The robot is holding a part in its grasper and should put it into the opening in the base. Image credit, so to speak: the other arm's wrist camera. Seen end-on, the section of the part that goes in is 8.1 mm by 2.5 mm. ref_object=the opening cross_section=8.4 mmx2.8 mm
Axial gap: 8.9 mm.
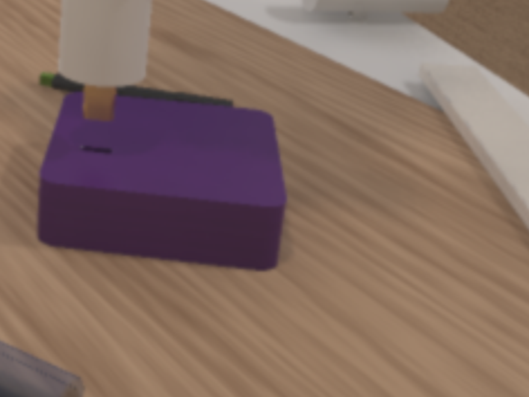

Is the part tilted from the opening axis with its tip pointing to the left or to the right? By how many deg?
0°
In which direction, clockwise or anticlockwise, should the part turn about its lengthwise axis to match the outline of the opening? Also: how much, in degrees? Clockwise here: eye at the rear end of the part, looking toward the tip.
Hard to tell from this view: somewhere between 18° clockwise and 16° anticlockwise. A closer look or another angle would help.
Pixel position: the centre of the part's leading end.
(98, 118)
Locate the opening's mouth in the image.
(96, 149)
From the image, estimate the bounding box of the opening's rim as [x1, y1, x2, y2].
[80, 146, 112, 152]
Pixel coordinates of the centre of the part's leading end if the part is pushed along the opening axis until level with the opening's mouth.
(96, 149)
